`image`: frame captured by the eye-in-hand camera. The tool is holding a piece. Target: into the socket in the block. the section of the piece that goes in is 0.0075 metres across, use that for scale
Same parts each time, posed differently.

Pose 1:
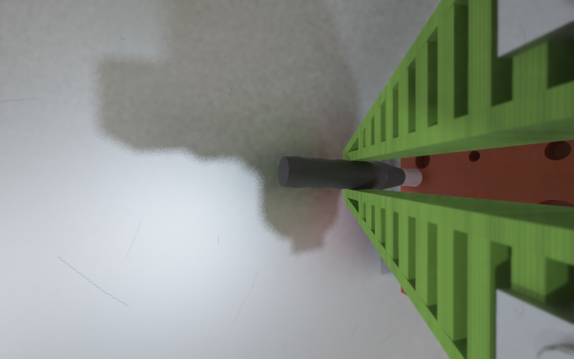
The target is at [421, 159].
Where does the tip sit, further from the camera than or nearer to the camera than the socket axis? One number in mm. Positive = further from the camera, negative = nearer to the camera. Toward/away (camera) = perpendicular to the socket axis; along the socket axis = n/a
+0.8
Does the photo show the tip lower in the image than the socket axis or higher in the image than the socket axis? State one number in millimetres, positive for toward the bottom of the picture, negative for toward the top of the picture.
+7.8

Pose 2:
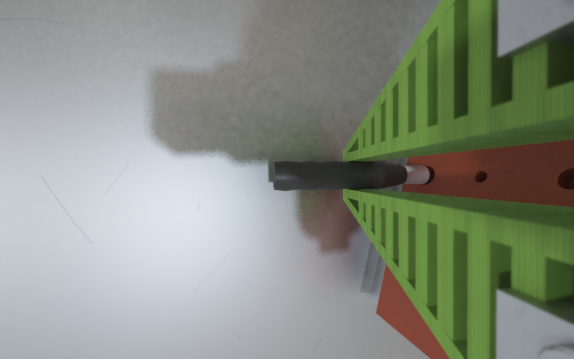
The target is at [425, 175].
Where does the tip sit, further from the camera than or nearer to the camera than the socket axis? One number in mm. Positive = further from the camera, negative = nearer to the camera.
0.0
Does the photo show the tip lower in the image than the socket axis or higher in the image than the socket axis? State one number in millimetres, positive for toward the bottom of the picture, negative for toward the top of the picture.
0.0

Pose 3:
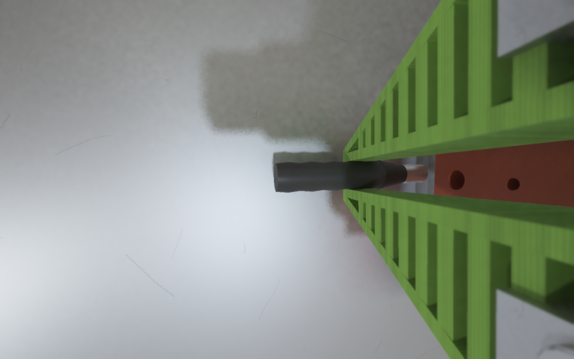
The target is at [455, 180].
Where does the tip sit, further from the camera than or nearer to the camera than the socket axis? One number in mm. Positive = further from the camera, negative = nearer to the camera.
+6.7
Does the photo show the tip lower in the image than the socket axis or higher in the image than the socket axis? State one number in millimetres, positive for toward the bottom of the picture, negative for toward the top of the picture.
-2.8

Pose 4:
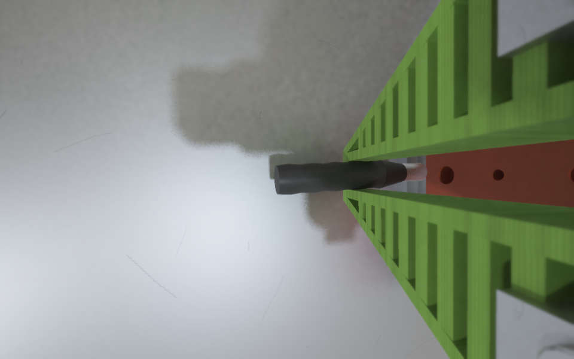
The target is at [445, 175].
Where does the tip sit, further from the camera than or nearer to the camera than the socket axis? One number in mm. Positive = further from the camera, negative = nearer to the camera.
-0.2
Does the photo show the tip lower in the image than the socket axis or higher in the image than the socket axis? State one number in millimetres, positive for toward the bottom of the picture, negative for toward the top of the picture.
-1.6

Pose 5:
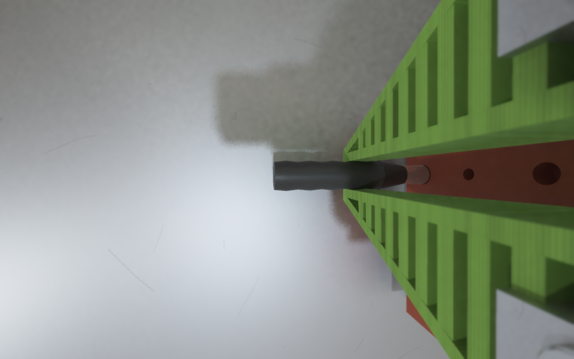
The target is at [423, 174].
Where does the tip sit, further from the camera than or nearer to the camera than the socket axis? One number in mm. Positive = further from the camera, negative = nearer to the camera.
0.0
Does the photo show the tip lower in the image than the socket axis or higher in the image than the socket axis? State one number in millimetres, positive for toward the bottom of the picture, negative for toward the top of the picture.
0.0

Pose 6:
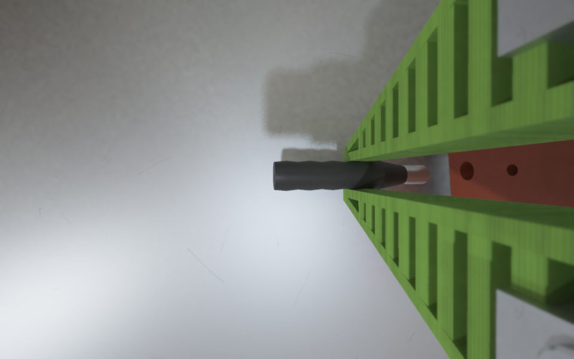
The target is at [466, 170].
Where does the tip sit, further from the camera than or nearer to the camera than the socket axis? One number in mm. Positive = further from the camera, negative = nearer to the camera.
-1.8
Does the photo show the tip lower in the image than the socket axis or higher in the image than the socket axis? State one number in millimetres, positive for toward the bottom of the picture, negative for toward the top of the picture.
+0.2

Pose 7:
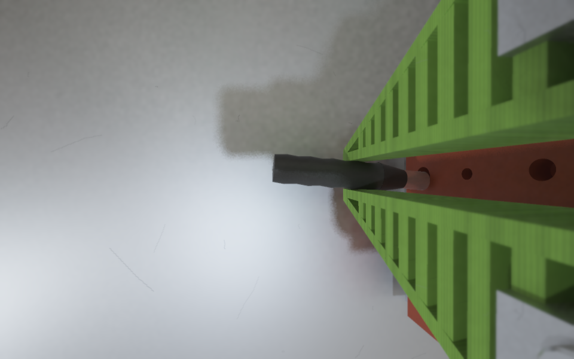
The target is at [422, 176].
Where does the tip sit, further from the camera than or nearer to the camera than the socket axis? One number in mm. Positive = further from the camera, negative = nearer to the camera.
-1.9
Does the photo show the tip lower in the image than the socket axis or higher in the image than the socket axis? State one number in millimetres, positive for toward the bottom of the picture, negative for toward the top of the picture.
+1.9

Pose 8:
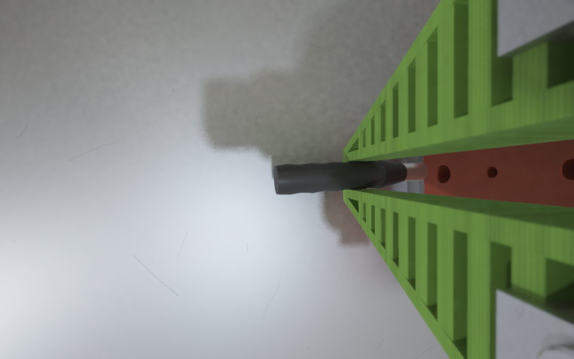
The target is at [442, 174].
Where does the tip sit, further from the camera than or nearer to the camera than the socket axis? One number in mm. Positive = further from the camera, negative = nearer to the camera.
-0.3
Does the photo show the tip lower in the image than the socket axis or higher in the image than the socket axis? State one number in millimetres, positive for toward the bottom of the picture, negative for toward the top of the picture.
-1.4
